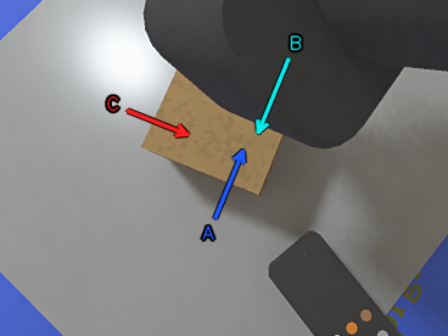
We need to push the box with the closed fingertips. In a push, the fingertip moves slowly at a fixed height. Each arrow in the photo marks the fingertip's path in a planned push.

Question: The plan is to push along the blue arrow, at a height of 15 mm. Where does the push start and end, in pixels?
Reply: From (215, 217) to (242, 151)

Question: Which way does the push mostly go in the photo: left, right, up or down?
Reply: up

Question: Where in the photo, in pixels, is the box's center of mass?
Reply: (225, 131)

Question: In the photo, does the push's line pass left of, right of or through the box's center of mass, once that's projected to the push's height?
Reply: Right of it

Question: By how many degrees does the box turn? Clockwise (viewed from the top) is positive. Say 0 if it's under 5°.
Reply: -29
